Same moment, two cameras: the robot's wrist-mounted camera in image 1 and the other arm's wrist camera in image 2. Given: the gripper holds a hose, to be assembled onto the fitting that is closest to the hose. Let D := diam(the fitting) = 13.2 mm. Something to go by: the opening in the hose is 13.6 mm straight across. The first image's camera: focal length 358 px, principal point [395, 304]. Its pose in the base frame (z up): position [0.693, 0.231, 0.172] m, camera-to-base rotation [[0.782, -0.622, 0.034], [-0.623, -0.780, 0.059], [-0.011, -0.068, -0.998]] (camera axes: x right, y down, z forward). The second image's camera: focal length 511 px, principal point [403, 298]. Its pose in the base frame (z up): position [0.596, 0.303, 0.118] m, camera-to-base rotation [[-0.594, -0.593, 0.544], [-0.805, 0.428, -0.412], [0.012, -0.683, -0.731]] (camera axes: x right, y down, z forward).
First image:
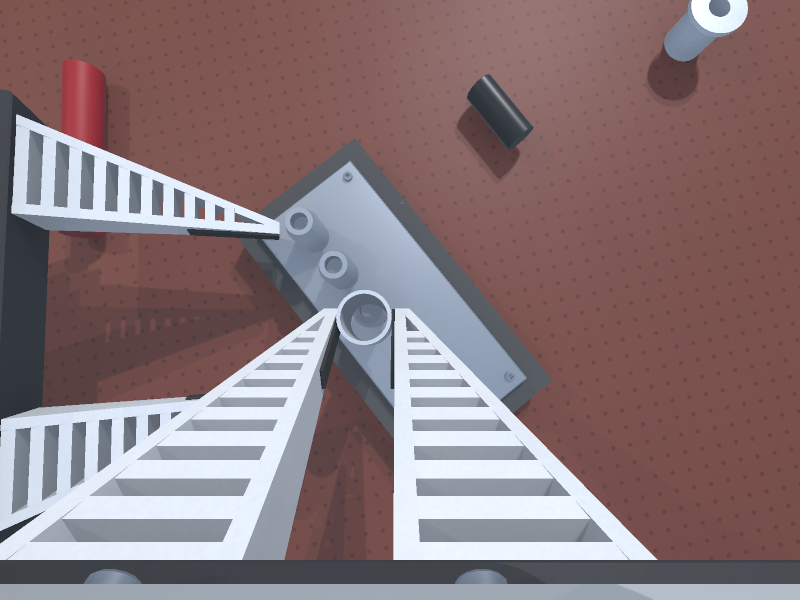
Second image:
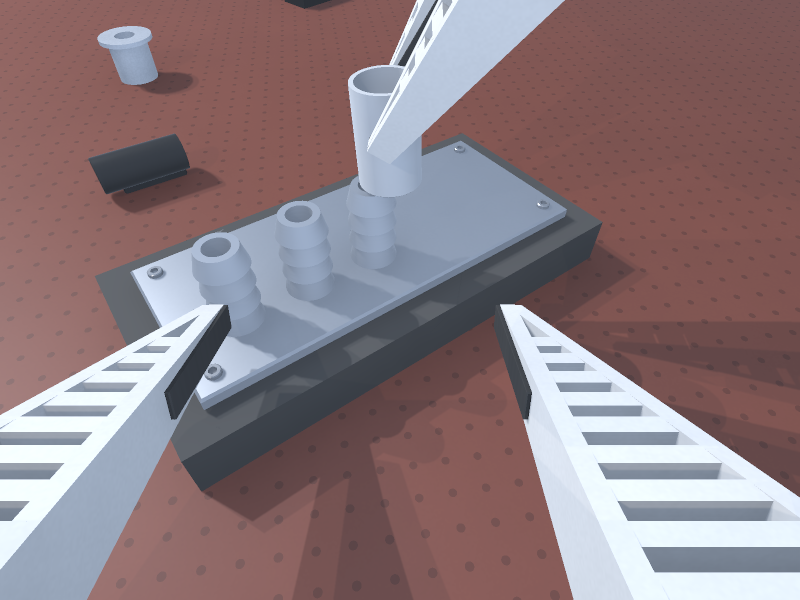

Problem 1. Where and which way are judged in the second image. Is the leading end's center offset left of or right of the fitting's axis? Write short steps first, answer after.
Leading end at [390, 179], fitting at [370, 184]
Gap along the axis ≈ 1.1 mm
Pushed straight on, it lands at [390, 183]
Its miss has a component of 20.1 px right
Scale that way ≈ 3.92 px/mm
Offset = 20.1 / 3.92 = 5.1 mm
Answer: right

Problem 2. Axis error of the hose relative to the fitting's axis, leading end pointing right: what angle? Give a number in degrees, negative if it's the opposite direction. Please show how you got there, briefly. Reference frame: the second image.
Leading end at [390, 179]
20 mm back along its center line: [385, 103]
If it were straight, that would be at [390, 104]
The difference has a component of 4.5 px left
At about 4.44 px/mm, that's 4.5 / 4.44 = 1.0 mm
Its tail end leans asin(1.0 / 20) = 3° that way, so its leading end points right
Answer: 3

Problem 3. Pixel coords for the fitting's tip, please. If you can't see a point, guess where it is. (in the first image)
[368, 308]

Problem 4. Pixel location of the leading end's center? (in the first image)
[370, 323]

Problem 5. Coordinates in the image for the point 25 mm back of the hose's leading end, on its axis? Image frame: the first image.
[363, 317]

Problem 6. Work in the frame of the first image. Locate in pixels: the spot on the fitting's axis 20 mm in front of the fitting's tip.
[362, 305]

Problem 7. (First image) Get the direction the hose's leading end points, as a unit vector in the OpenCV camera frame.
[0.00, 0.12, 0.99]

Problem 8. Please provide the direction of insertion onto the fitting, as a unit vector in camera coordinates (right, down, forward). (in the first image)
[0.01, 0.07, 1.00]

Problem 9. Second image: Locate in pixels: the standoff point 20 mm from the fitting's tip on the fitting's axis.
[367, 109]

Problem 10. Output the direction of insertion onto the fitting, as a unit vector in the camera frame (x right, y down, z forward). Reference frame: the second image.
[-0.01, 0.68, 0.73]

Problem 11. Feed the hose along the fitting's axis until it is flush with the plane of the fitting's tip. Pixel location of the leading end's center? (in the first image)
[370, 323]

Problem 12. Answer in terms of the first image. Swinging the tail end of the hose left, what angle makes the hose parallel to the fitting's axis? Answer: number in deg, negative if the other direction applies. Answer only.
1

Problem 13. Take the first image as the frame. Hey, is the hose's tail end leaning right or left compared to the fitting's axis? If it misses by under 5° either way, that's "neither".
neither
